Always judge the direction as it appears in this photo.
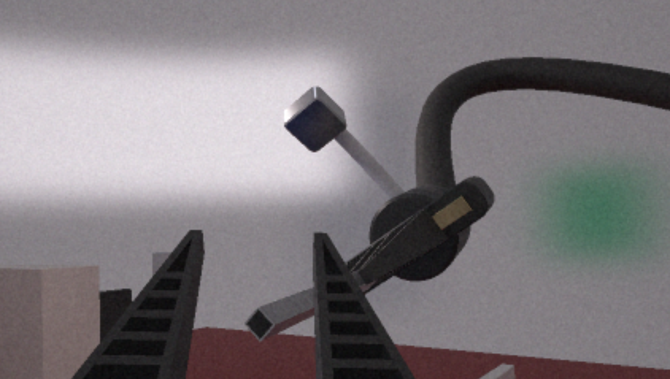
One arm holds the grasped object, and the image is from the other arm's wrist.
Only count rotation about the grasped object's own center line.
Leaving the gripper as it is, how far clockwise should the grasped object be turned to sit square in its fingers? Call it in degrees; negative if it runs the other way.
13
